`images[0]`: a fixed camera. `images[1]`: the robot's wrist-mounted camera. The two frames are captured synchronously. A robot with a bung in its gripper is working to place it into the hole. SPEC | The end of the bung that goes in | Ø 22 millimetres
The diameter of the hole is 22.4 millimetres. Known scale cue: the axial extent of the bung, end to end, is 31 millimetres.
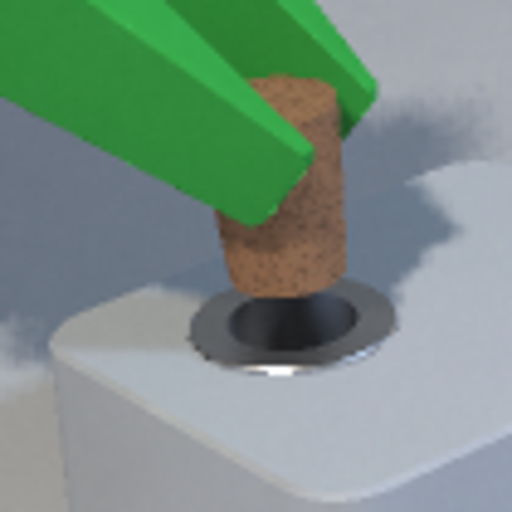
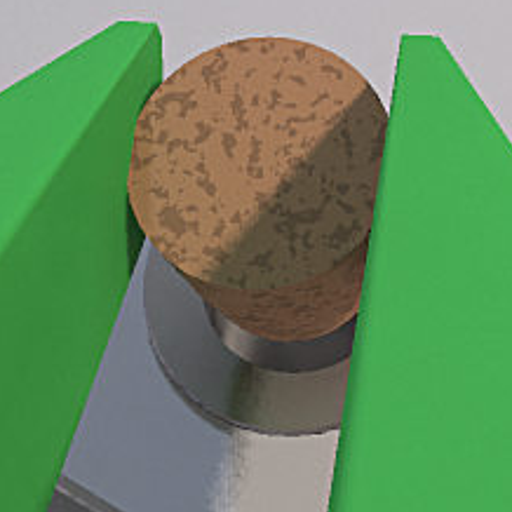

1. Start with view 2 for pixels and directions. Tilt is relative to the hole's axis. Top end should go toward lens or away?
away
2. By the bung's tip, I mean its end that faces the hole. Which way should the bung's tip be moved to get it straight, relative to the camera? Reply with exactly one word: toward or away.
toward
